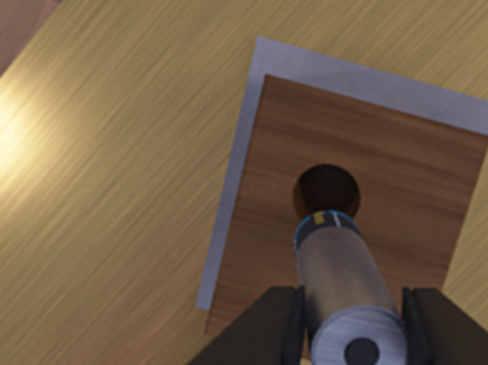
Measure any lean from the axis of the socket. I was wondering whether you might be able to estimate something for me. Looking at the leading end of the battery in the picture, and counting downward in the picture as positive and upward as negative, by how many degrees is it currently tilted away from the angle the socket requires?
-5°
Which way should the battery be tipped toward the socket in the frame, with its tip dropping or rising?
dropping
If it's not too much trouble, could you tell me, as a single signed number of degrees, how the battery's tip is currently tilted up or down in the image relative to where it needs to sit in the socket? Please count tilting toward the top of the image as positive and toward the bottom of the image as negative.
+5°
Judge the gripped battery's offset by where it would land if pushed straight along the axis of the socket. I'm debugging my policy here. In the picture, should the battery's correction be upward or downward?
Upward
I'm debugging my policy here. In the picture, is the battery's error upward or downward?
Downward
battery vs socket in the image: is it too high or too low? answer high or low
low
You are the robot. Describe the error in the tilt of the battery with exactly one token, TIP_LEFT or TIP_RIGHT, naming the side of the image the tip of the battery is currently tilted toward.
TIP_LEFT
